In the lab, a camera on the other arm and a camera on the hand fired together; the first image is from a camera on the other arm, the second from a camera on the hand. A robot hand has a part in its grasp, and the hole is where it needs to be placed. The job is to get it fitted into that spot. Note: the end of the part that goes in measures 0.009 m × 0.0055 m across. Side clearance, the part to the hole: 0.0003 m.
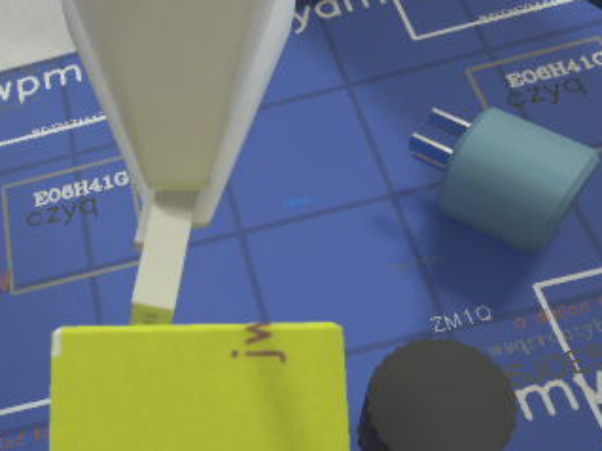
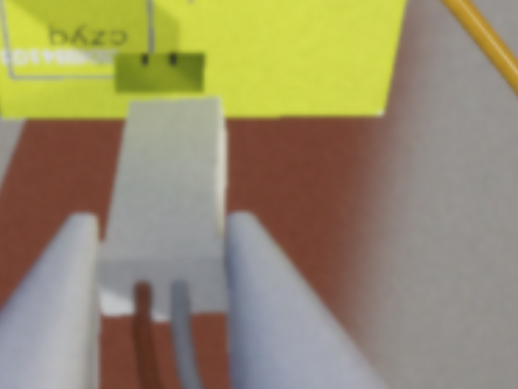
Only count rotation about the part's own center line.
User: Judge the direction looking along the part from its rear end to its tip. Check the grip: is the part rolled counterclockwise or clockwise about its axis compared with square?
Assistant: Counterclockwise
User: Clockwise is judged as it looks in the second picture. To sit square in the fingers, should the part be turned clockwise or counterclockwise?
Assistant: Clockwise
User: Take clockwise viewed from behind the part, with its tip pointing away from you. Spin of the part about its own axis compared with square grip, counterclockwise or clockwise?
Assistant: Counterclockwise
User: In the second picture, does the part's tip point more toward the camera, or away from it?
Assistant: Away
